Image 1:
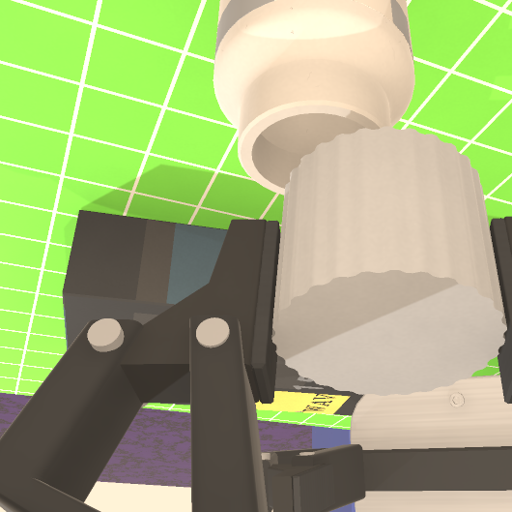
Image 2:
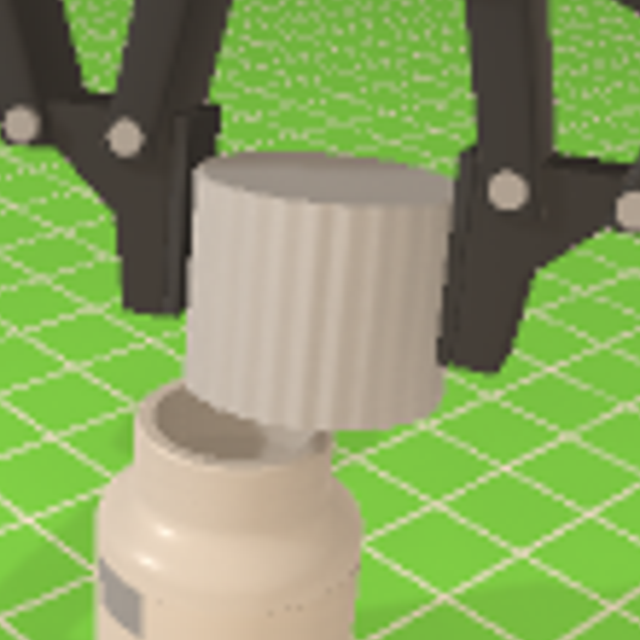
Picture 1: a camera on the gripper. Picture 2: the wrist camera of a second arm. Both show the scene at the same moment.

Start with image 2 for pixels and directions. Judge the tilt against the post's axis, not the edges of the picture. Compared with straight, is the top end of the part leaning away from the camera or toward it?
Away

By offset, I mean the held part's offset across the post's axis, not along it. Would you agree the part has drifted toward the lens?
Yes

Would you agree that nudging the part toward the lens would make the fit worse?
Yes

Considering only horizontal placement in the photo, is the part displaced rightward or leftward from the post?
It's displaced rightward.

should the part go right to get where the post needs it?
no

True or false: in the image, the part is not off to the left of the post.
True
